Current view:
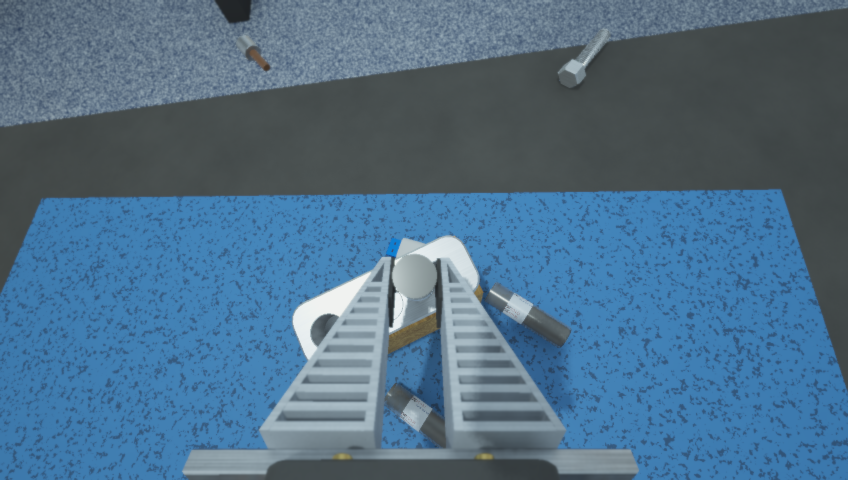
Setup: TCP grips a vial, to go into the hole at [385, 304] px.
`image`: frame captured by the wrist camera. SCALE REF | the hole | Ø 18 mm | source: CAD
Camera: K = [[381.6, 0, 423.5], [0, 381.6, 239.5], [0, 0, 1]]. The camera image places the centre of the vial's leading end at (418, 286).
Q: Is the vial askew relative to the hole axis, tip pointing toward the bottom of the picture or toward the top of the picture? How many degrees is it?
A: 0 degrees

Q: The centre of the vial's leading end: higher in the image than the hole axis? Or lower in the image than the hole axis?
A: higher

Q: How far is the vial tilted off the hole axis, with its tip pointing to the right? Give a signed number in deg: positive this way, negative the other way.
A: 0

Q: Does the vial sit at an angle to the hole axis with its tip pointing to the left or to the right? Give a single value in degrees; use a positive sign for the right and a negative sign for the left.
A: 0

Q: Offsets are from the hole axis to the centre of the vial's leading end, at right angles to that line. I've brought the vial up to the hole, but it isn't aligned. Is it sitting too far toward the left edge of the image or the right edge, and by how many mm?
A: The right edge, 17.2 mm

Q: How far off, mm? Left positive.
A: -17.2 mm
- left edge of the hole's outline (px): (368, 304)
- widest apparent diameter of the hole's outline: 35 px
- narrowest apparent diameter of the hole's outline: 34 px
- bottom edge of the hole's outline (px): (384, 321)
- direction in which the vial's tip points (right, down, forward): [0.01, 0.19, 0.98]

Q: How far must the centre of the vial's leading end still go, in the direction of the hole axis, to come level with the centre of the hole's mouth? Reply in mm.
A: Can't tell exactly when looking along the axis: about 0 to 8 mm. A look from the side would help.
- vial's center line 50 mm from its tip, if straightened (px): (414, 277)
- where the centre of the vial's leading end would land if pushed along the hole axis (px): (418, 286)
